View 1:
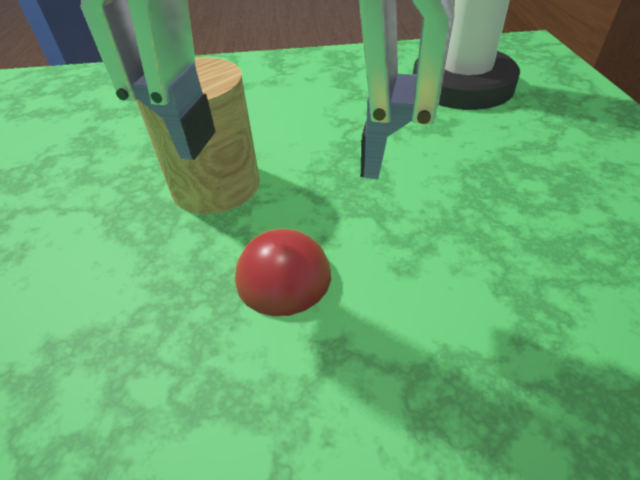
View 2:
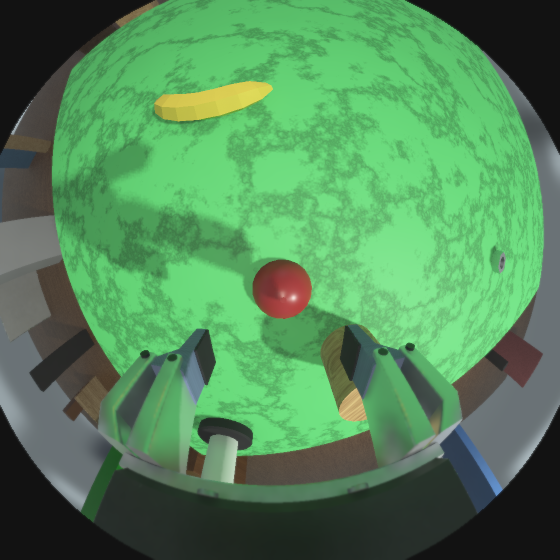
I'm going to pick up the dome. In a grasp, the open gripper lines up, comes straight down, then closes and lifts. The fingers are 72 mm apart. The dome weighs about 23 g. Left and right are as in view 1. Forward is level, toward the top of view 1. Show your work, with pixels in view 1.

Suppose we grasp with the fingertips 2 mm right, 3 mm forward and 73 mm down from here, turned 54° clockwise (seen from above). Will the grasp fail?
Open fingertips: [278, 220] and [325, 307]
Their height above the table: 3 mm
Way in: clear.
The fingers overlap it by 23 mm from their tips.
Width at the pads: 52 mm
Once gripped, the pads press on it about 5° from head-on.
Weight: about 23 g
Center of mass: [281, 264], 12 mm horizontally from the middle of where it's gripped
The pads can hold that.
Answer: No.
